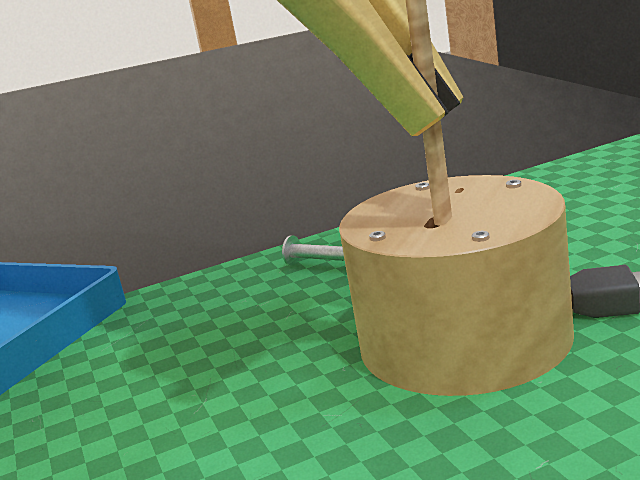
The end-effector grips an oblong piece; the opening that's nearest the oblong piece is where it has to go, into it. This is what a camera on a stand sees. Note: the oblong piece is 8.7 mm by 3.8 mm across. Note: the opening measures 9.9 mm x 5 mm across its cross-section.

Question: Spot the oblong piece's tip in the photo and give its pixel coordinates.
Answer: x=443, y=219

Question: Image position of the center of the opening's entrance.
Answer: x=434, y=222

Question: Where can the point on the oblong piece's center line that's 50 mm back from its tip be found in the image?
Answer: x=422, y=53

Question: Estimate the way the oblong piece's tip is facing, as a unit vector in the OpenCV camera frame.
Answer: [0.17, 0.92, 0.35]

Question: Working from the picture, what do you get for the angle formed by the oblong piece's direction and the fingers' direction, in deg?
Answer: 31°

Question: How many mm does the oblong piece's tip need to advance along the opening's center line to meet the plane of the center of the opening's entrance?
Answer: 0.2 mm

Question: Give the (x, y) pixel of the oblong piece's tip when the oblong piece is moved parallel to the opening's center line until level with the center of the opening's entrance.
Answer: x=443, y=220

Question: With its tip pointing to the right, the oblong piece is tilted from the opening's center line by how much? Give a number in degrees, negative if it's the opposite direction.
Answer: 0

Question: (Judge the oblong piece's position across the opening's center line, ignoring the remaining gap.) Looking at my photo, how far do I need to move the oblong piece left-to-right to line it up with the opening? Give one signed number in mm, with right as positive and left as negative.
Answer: -2.6 mm

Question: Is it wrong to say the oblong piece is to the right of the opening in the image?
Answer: No

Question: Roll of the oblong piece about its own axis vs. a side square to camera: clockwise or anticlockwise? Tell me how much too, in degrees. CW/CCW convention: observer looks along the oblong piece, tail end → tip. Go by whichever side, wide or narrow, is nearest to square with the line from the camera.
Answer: Clockwise, 21°

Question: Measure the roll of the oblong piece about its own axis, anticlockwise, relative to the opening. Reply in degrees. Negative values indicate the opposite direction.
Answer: -3

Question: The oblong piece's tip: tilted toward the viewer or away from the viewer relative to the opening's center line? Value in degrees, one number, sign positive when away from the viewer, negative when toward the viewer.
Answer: 0
